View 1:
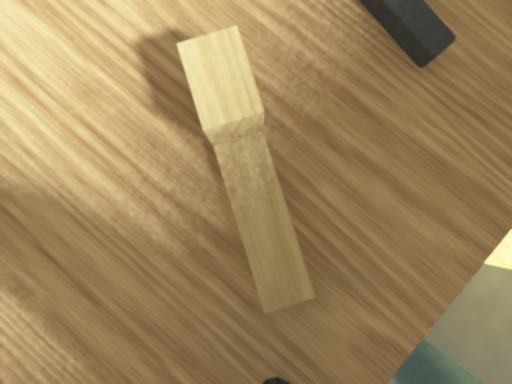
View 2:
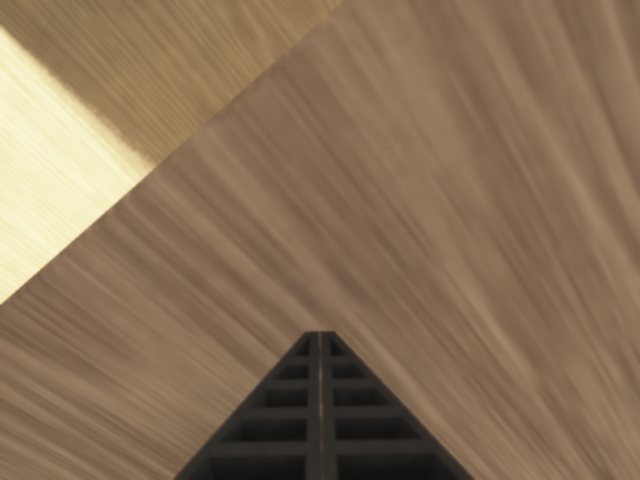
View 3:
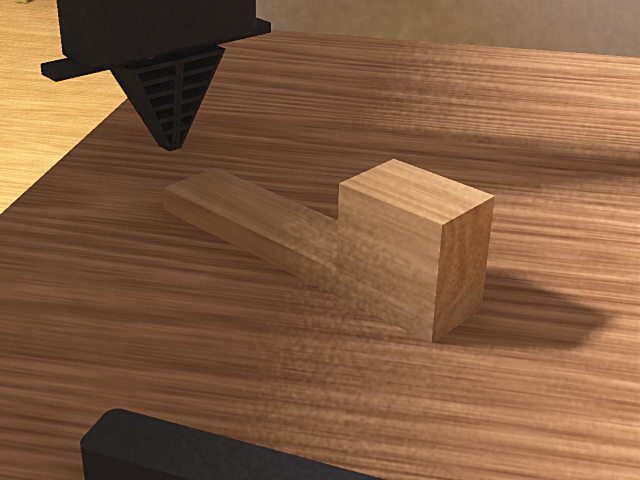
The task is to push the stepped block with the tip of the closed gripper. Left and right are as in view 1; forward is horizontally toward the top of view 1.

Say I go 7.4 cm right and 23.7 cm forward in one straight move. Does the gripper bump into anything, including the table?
Yes
